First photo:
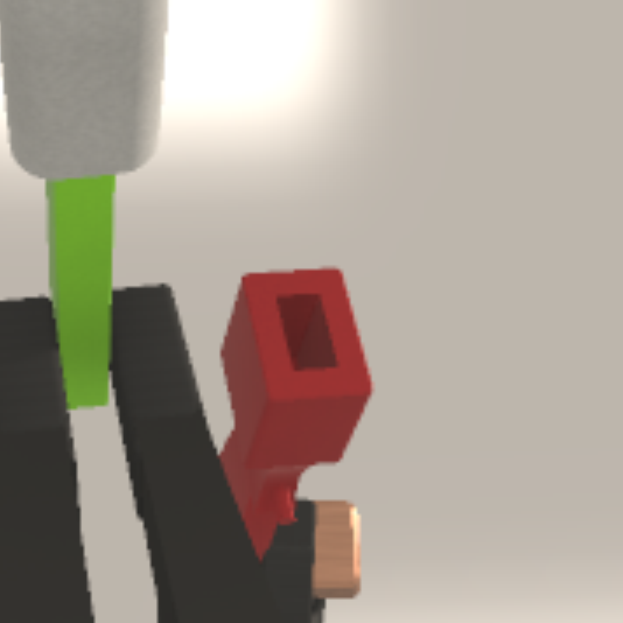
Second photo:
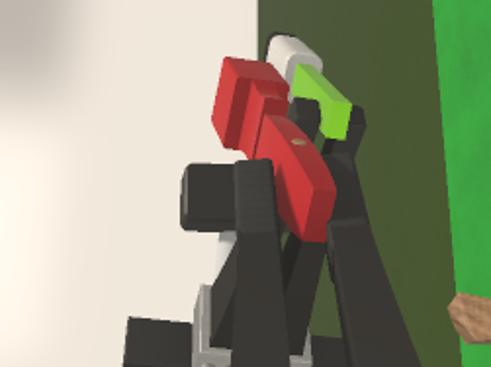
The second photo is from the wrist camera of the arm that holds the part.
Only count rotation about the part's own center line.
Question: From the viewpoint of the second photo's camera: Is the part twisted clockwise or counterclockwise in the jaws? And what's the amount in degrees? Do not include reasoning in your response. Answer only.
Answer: Clockwise, 15.1 degrees

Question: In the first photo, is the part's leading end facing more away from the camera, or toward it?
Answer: Toward

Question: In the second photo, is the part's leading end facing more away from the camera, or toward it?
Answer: Away
